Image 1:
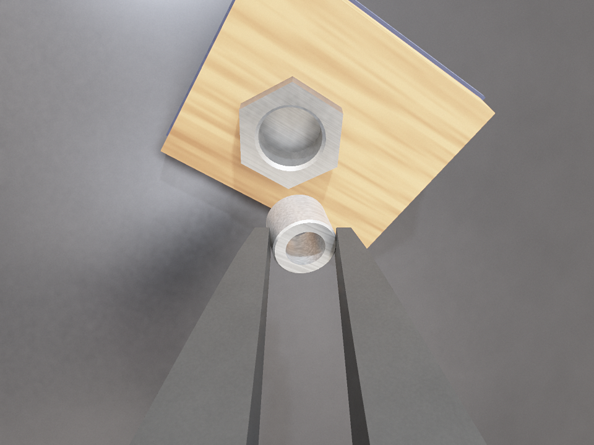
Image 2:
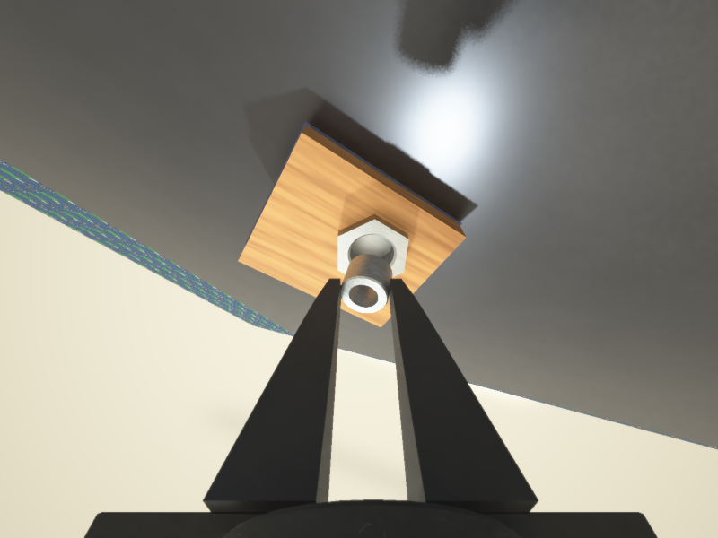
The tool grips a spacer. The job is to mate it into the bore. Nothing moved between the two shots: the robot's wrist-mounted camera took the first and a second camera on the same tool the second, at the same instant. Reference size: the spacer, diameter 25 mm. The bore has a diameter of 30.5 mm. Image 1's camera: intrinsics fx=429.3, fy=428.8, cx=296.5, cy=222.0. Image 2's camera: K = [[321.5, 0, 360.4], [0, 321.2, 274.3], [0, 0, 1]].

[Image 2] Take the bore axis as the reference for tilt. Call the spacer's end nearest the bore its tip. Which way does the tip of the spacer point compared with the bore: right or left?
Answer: Right
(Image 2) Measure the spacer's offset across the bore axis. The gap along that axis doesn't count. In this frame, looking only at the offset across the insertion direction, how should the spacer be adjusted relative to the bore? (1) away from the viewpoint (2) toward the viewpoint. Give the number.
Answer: 1
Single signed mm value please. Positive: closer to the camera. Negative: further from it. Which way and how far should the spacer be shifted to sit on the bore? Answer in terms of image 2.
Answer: -16.4
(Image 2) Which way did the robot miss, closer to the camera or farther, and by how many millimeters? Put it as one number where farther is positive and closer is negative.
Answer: -16.4 mm
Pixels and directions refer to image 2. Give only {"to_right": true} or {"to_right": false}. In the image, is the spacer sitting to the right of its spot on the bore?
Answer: {"to_right": false}
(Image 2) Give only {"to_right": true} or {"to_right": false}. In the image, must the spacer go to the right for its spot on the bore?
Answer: {"to_right": true}
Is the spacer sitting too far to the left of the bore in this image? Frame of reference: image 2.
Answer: Yes
